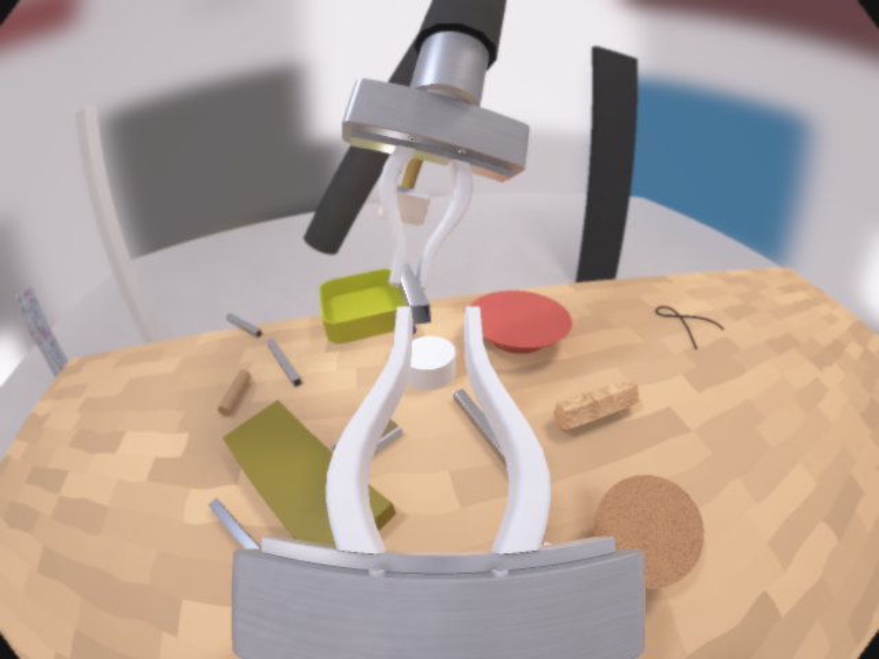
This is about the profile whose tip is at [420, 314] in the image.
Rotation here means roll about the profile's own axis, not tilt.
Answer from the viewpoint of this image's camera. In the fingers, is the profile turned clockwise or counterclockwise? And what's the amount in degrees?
17 degrees counterclockwise
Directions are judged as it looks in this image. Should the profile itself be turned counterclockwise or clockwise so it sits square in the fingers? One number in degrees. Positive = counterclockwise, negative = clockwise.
-17
